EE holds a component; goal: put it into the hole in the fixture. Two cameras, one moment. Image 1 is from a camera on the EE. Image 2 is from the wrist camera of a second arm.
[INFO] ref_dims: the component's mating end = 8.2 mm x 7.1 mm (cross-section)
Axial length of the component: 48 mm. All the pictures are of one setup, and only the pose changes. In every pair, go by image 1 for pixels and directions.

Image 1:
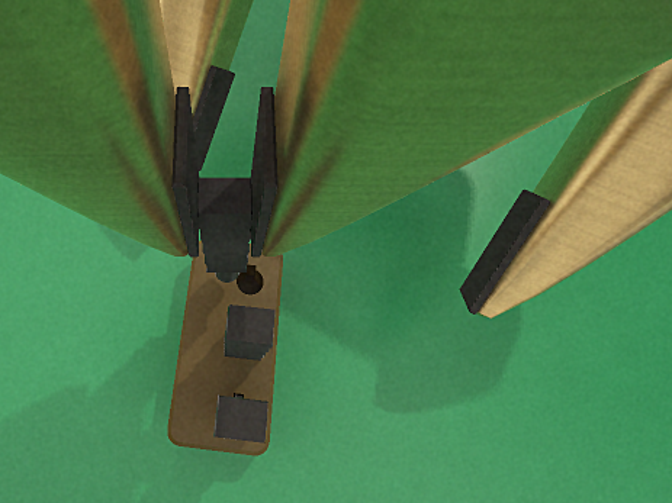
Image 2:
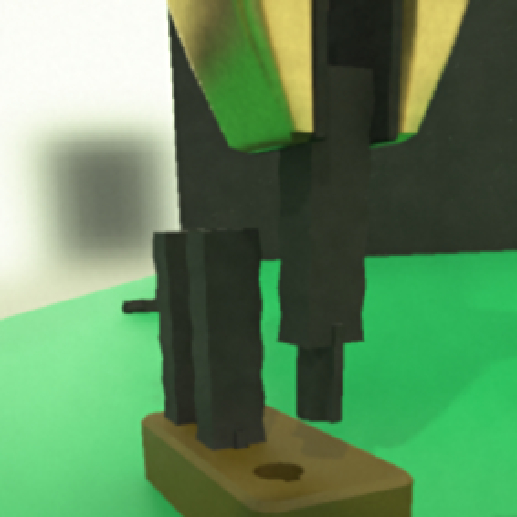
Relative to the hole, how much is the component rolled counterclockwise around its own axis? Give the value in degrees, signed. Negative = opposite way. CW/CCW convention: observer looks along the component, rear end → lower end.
6.6
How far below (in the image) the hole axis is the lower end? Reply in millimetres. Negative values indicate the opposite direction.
-1
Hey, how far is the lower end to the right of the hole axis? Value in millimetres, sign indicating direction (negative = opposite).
-7

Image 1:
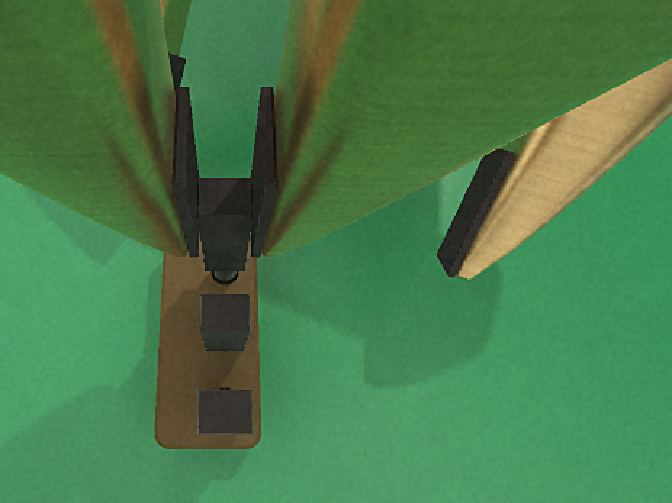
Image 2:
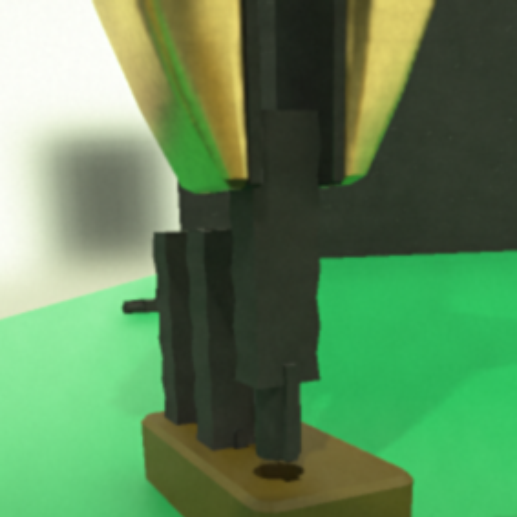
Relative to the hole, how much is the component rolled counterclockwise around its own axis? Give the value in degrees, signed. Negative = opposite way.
0.0
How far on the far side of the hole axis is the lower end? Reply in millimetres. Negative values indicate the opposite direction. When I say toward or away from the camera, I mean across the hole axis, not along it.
0
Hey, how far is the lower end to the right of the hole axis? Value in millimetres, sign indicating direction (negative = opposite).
0
